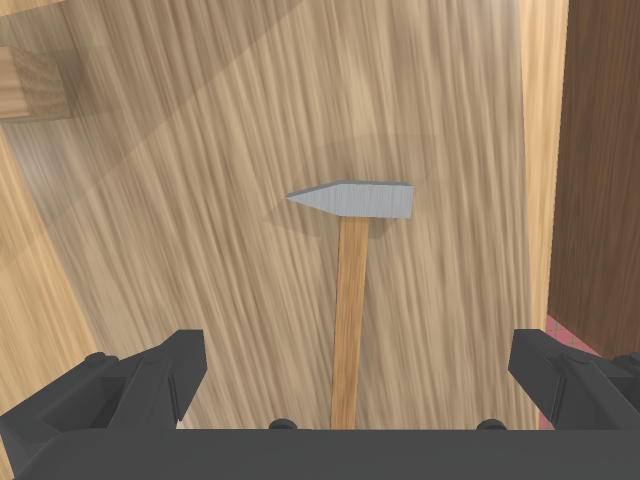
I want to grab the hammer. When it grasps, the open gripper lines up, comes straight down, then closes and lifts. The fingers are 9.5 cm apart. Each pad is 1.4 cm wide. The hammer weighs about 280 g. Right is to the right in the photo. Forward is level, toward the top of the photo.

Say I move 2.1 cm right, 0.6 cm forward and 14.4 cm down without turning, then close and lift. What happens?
It's held firmly, and lifts cleanly.
